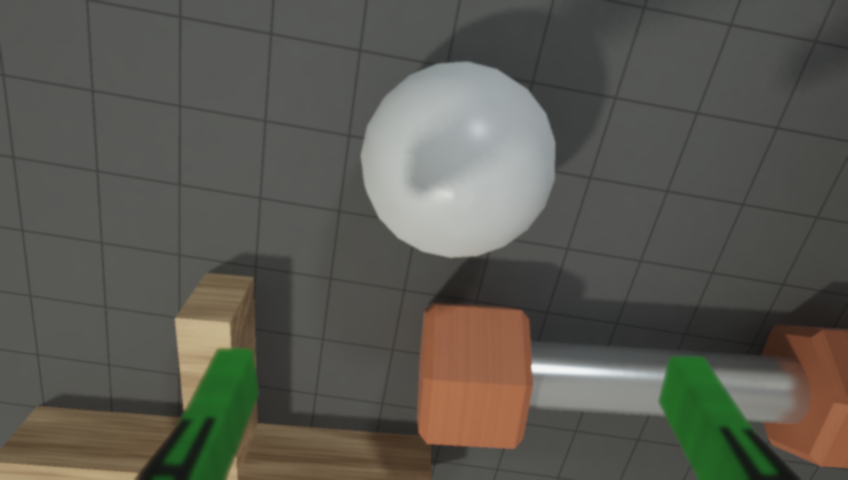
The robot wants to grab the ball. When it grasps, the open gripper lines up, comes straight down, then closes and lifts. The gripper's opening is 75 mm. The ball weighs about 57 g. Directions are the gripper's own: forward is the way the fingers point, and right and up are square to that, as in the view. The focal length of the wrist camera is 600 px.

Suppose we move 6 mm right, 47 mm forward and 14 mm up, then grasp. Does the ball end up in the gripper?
No

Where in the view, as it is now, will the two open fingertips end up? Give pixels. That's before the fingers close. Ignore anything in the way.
(322, 205) and (628, 211)
